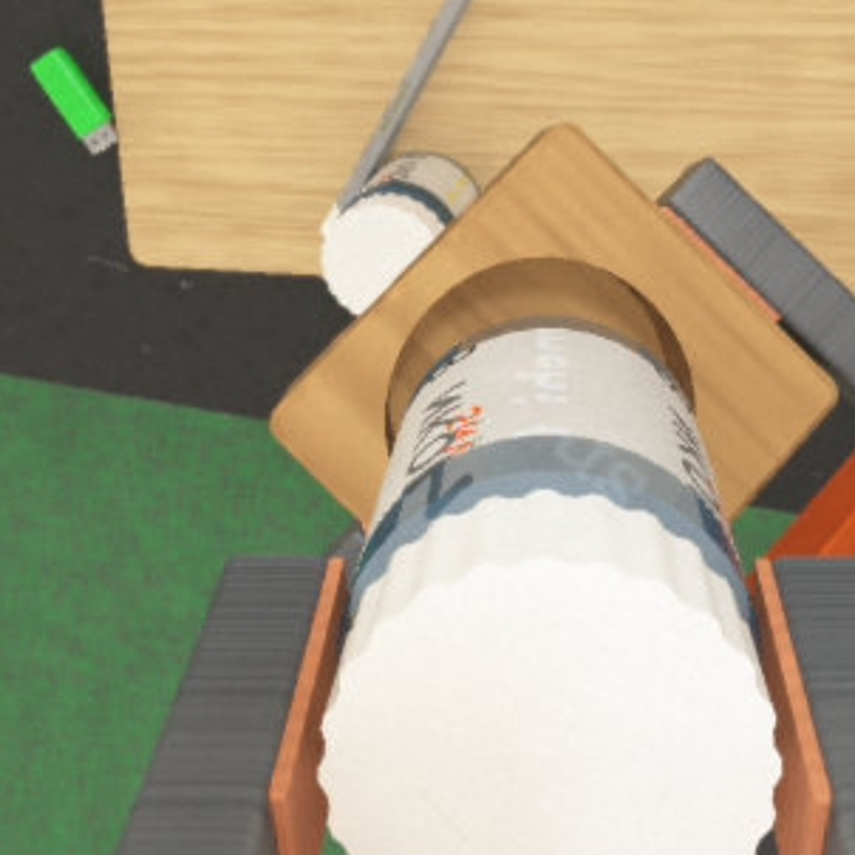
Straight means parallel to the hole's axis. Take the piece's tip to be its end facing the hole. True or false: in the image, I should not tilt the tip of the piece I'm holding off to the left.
False
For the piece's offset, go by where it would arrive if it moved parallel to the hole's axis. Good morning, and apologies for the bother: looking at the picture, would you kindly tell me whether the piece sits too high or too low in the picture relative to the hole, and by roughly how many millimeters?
Too low, by 4.3 mm
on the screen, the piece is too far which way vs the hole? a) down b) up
a
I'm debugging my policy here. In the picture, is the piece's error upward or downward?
Downward
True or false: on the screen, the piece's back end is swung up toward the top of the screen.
False
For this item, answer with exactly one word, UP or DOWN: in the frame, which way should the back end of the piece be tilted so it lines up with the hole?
UP
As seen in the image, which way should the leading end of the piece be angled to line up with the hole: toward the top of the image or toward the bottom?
bottom
